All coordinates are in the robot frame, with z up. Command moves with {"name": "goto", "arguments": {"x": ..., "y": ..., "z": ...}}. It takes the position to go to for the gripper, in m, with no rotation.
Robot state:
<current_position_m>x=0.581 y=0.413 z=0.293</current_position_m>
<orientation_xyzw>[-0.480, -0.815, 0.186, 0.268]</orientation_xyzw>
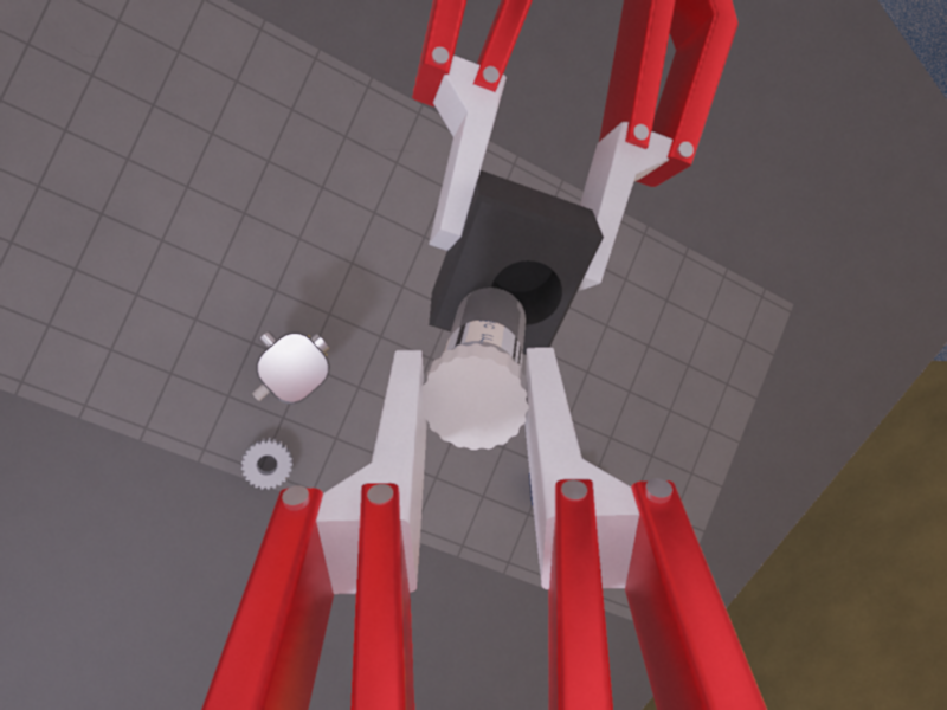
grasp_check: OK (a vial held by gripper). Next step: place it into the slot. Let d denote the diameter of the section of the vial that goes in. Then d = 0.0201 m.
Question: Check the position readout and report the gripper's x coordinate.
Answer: 0.581
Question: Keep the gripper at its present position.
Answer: {"name": "goto", "arguments": {"x": 0.581, "y": 0.413, "z": 0.293}}
